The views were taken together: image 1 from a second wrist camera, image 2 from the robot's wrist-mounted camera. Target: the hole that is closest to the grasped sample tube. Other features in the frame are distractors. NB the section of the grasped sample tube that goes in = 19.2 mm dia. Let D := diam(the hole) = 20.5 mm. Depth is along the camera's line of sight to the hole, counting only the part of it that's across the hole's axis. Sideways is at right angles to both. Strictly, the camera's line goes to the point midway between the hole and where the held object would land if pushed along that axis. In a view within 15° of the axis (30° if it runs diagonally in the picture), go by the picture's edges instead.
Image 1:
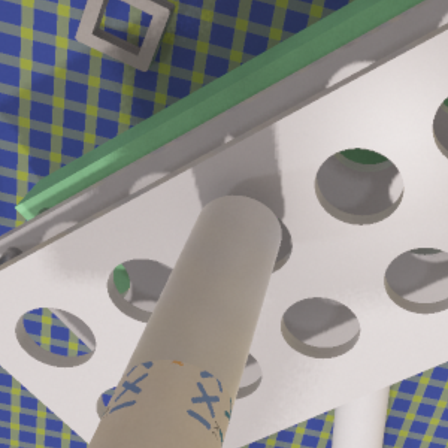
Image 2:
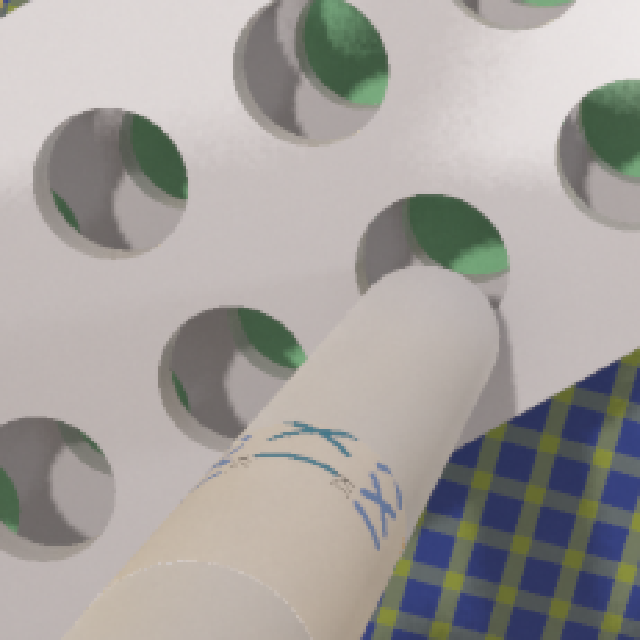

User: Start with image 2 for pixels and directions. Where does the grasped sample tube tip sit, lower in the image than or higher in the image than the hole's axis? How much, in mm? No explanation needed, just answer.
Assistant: Lower, 7.3 mm

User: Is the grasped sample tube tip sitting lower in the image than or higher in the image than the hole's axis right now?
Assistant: Lower

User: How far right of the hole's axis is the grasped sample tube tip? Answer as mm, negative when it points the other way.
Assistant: 0.2

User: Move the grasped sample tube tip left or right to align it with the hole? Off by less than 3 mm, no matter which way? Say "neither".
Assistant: neither
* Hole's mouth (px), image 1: (249, 242)
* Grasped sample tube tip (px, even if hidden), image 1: (240, 228)
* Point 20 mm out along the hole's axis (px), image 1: (230, 295)
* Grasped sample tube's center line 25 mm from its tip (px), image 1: (213, 300)
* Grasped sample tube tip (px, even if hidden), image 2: (426, 335)
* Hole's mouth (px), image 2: (432, 268)
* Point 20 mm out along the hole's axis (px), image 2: (394, 320)
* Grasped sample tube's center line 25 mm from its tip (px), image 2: (375, 411)
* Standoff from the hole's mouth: 5.1 mm
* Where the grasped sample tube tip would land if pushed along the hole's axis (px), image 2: (435, 322)
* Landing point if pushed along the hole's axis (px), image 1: (245, 216)

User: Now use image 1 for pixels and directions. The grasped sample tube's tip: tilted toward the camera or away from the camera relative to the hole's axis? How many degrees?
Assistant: Toward, 1 degree

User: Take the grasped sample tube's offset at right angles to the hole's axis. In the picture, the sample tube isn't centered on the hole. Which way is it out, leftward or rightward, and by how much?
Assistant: Leftward, 3.1 mm
